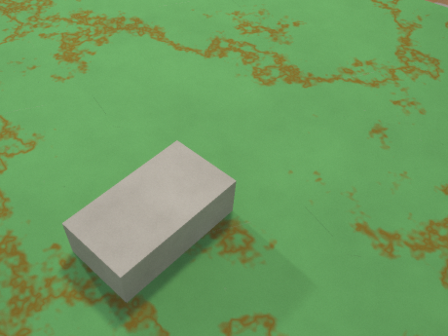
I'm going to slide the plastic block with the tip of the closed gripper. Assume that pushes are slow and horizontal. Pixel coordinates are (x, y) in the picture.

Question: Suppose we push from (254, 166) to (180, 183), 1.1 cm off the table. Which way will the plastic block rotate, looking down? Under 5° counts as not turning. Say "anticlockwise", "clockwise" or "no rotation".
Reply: anticlockwise
